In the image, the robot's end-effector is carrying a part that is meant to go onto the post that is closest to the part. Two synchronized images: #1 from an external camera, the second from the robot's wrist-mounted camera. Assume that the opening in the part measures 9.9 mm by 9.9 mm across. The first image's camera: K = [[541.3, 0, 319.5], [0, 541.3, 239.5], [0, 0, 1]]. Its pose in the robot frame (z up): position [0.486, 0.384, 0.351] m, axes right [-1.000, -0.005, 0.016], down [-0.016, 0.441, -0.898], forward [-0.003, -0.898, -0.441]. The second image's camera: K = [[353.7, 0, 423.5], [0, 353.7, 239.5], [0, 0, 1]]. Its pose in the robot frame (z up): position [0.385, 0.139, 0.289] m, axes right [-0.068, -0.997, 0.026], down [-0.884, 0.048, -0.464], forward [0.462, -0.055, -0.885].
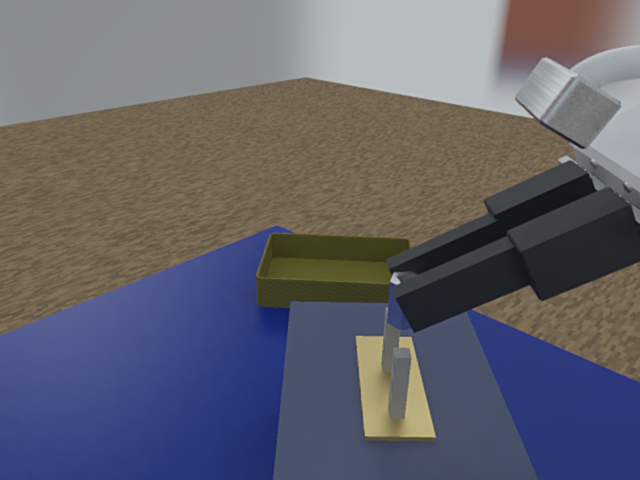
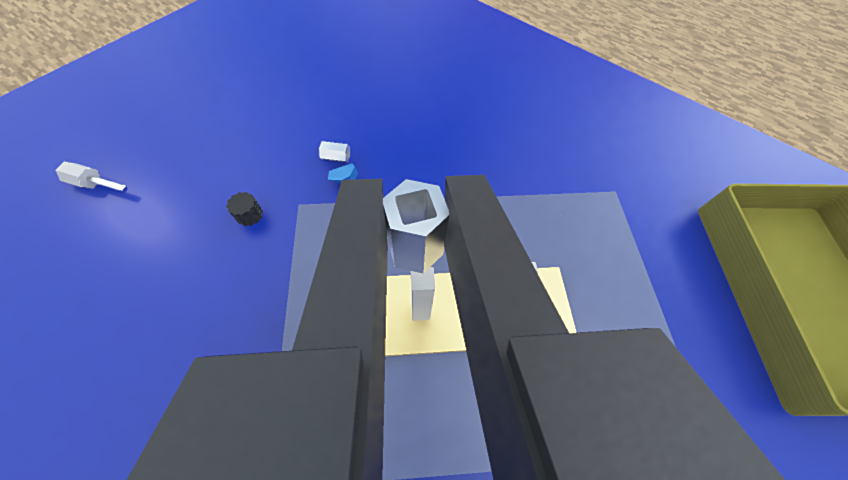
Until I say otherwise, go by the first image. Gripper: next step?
Roll the part 13° clockwise, as seen from its rear end. Shift the part 1.1 mm to the right and 3.4 mm further from the camera. Then slide it straight on.
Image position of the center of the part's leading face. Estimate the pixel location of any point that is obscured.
(403, 321)
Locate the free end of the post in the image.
(402, 352)
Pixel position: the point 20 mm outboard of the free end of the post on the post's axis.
(405, 323)
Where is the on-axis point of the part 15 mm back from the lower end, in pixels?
(405, 298)
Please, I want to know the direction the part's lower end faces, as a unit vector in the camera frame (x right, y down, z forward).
[-0.02, 0.90, 0.44]
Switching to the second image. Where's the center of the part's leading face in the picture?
(415, 248)
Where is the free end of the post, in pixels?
(422, 278)
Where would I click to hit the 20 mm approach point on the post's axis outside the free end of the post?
(424, 257)
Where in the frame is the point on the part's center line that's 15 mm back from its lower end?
(415, 227)
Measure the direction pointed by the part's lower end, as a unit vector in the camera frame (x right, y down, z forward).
[-0.03, 0.46, 0.89]
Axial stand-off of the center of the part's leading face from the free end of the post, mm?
23.9 mm
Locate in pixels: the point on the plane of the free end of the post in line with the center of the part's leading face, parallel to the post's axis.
(414, 274)
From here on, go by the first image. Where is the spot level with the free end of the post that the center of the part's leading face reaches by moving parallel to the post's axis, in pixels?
(400, 356)
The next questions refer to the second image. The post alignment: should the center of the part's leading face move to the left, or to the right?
right
